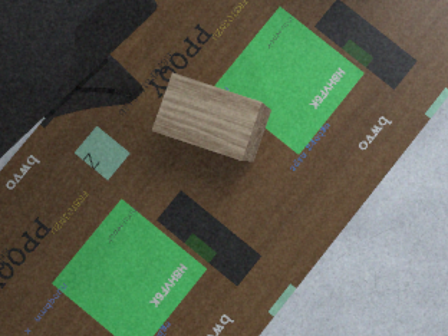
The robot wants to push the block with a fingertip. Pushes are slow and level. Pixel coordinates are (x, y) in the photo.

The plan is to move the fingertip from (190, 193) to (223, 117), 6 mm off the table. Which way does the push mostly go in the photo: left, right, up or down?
up

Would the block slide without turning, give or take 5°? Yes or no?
Yes
